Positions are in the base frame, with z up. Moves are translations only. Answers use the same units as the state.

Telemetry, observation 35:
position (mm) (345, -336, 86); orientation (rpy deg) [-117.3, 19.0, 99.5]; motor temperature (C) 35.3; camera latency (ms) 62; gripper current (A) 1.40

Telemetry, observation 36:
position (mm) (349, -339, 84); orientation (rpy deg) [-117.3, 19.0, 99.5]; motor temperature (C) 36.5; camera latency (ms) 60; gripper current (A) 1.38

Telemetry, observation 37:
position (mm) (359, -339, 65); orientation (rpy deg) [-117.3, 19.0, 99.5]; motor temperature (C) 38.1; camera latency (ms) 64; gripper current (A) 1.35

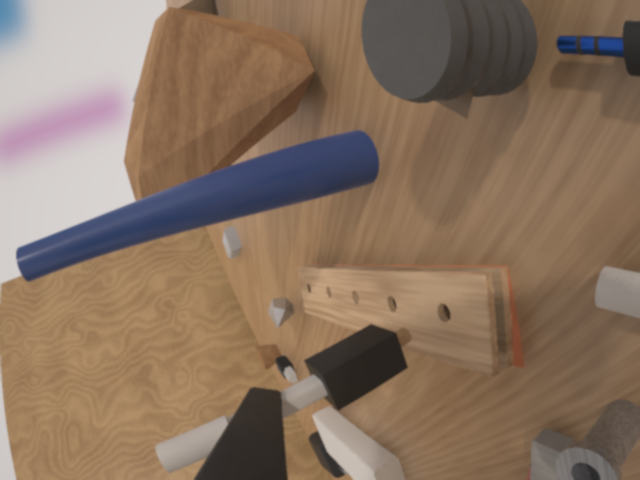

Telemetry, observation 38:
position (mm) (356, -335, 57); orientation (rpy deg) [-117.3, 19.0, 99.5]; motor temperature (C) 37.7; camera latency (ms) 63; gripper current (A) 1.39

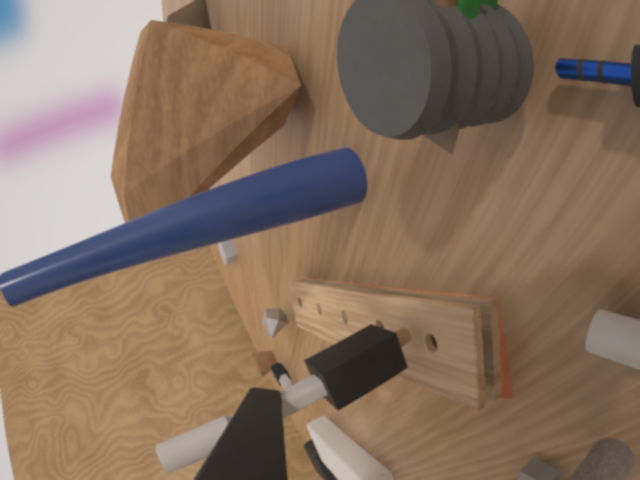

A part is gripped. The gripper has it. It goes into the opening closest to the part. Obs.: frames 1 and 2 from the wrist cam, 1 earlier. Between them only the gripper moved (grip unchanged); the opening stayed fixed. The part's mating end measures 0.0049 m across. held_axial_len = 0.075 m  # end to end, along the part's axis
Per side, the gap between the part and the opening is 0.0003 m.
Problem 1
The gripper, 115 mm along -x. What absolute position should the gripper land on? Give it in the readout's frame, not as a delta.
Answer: (241, -335, 57)

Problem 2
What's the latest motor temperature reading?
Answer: 37.7 C
